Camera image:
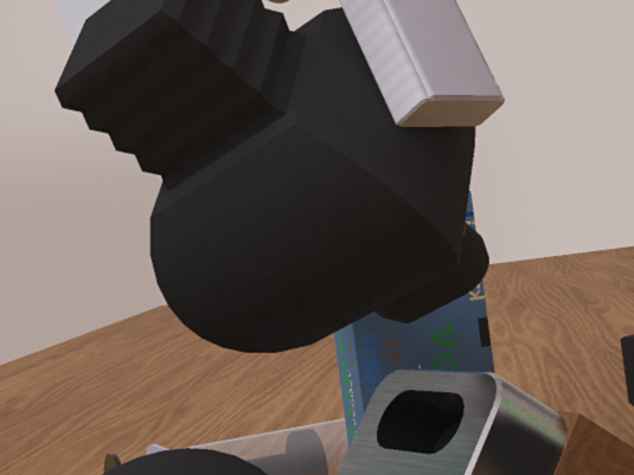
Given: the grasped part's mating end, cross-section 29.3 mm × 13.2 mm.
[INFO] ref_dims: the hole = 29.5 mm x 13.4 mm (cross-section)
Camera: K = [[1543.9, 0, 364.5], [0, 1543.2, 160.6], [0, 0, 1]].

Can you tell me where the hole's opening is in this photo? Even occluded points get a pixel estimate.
(418, 421)

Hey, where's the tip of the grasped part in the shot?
(442, 287)

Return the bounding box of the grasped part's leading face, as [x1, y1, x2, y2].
[397, 251, 489, 323]

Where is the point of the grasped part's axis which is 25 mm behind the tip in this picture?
(359, 216)

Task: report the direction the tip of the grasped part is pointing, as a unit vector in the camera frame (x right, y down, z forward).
[0.68, 0.59, 0.42]

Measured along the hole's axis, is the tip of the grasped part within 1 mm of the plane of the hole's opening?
no

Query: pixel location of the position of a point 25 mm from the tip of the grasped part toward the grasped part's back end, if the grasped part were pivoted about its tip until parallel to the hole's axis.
(349, 226)

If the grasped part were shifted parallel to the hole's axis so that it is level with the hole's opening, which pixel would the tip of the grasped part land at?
(471, 305)

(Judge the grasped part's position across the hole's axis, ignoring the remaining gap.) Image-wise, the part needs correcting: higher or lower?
Lower

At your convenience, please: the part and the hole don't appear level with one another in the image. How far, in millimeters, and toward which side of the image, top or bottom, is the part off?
Toward the top, 25.5 mm

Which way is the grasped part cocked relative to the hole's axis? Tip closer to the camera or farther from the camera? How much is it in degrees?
2° farther

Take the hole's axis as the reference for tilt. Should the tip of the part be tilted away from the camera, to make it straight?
No

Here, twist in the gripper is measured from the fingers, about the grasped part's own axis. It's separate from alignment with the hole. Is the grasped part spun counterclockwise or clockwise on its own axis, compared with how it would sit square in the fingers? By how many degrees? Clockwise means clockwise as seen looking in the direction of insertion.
1° counterclockwise

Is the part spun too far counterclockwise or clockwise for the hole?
Counterclockwise

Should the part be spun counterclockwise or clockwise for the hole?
Clockwise

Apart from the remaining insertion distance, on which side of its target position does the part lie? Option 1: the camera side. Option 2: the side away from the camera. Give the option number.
2

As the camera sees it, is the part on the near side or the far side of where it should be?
the far side

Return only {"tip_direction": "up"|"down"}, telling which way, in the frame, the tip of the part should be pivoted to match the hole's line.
{"tip_direction": "up"}

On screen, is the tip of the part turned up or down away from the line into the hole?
down

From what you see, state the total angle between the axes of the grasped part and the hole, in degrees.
6
